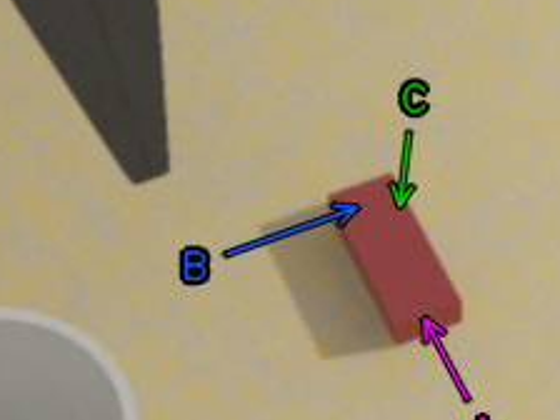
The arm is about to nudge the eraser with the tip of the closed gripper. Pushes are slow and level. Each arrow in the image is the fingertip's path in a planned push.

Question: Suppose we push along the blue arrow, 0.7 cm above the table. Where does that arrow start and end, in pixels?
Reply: From (226, 254) to (355, 208)

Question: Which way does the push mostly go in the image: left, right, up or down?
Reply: right

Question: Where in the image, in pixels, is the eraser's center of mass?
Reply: (394, 257)

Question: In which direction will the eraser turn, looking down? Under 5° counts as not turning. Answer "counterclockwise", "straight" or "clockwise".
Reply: clockwise
